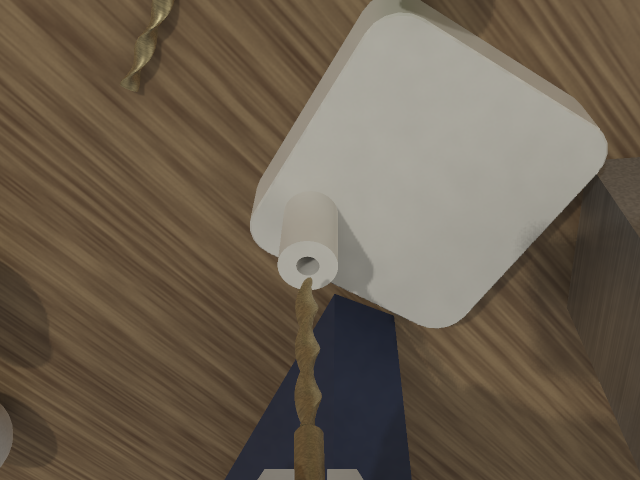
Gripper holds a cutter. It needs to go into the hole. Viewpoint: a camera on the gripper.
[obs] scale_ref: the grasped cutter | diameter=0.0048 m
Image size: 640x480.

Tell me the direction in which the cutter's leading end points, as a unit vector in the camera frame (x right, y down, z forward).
[-0.03, -0.56, 0.83]
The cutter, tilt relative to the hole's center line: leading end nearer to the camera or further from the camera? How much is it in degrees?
0°
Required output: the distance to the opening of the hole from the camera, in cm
15.1 cm
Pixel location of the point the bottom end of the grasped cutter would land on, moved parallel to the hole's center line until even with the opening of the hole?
[308, 262]
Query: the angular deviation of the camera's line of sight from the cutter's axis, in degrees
38°
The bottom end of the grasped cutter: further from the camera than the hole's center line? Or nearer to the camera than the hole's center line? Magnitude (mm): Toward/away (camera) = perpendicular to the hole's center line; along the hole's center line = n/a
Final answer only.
Nearer, 1.0 mm
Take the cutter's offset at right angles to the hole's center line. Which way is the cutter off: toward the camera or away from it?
Toward the camera, 1.0 mm.
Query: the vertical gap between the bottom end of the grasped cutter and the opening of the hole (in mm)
8.6 mm
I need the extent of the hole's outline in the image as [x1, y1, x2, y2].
[296, 256, 319, 275]
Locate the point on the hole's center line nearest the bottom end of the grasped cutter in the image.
[306, 289]
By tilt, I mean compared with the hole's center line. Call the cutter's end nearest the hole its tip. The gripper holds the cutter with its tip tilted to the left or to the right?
The tip is tilted to the left.
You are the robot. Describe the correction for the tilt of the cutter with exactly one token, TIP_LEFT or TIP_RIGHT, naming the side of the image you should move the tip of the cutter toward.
TIP_RIGHT
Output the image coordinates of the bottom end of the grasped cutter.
[306, 285]
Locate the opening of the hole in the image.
[307, 266]
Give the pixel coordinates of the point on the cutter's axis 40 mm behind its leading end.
[308, 435]
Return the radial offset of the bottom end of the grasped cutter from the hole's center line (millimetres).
1.0 mm
